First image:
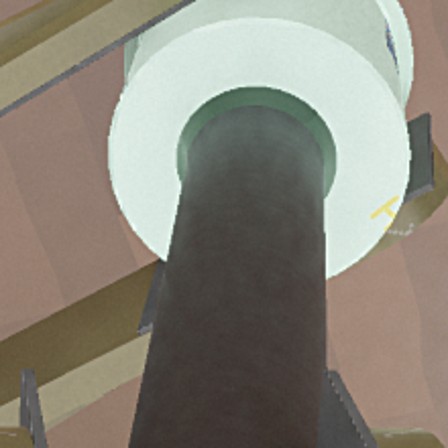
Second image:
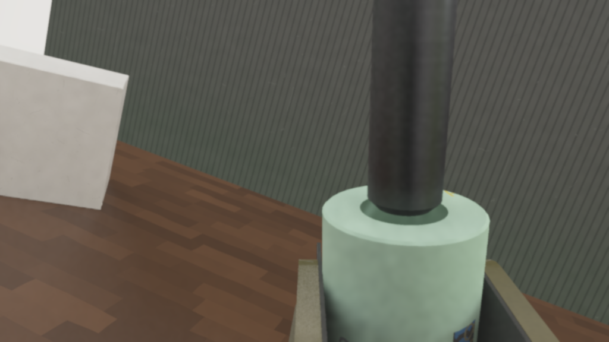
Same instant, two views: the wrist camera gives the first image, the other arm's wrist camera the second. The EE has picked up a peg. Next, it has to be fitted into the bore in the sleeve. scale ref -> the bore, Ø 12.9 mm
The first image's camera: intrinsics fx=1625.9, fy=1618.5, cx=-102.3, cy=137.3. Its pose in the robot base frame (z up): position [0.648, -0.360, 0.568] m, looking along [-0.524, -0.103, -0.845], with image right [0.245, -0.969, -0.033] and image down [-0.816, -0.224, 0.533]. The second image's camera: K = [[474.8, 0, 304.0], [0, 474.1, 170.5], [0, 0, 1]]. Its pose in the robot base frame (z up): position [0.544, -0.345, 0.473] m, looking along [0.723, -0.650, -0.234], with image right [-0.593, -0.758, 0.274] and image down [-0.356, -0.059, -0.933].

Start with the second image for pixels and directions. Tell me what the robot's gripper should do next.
It's lined up and straight, so guide it straight in.
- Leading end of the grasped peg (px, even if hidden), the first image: (255, 162)
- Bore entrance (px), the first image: (255, 160)
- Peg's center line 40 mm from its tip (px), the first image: (232, 402)
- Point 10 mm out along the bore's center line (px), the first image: (250, 206)
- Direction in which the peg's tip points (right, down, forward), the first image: [0.23, -0.34, 0.91]
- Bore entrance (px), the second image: (403, 208)
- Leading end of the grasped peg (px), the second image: (403, 206)
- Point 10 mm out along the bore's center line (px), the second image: (406, 142)
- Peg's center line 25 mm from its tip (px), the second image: (413, 30)
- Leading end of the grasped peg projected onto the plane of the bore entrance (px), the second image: (403, 208)
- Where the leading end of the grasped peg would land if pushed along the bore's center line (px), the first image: (255, 161)
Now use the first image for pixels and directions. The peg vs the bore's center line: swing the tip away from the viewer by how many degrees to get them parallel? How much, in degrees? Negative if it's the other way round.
0.0
